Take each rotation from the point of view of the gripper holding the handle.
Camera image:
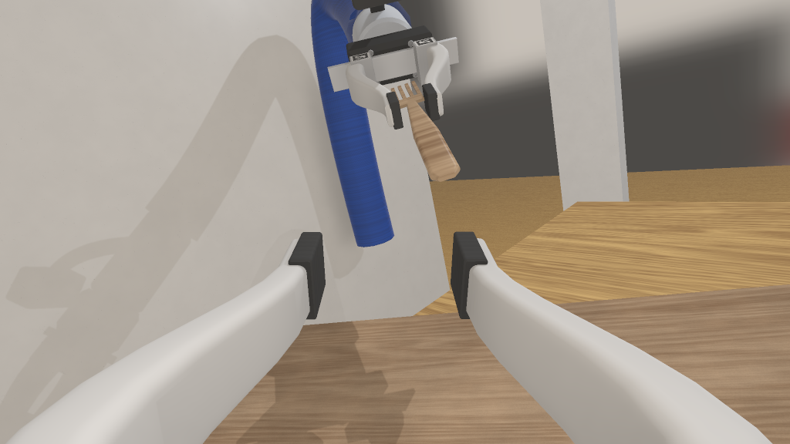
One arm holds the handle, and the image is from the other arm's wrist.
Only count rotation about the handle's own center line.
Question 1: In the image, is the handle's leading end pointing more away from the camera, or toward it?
Toward
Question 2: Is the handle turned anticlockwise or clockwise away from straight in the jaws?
Clockwise
